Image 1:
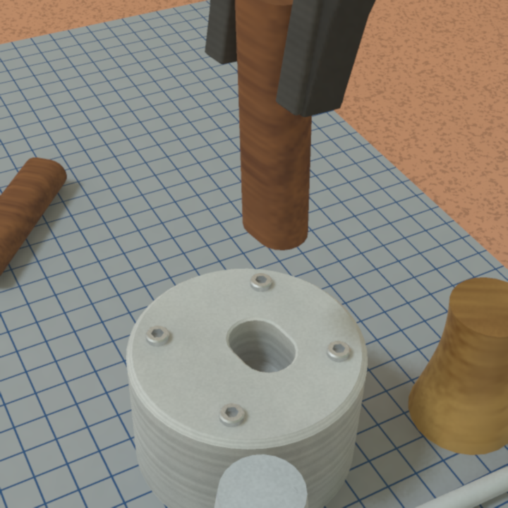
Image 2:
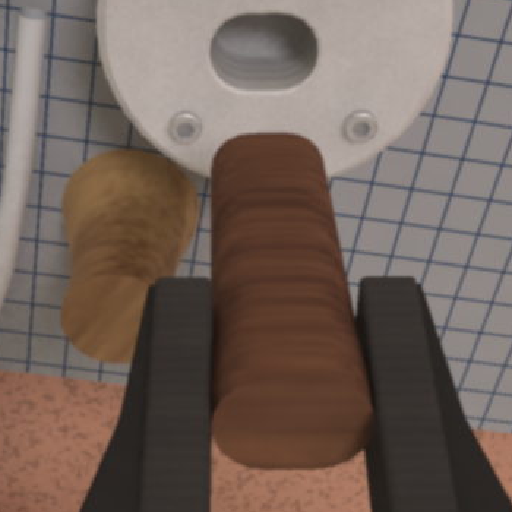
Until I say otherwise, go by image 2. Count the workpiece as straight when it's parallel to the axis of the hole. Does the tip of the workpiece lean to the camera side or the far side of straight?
It leans to the far side, by 2°.
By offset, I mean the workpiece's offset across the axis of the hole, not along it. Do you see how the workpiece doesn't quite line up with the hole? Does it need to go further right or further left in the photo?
It needs to go further right.
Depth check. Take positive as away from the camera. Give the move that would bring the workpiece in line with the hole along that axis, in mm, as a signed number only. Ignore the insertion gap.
-1.9
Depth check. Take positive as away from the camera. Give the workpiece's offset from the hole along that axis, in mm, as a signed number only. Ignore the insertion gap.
+1.9
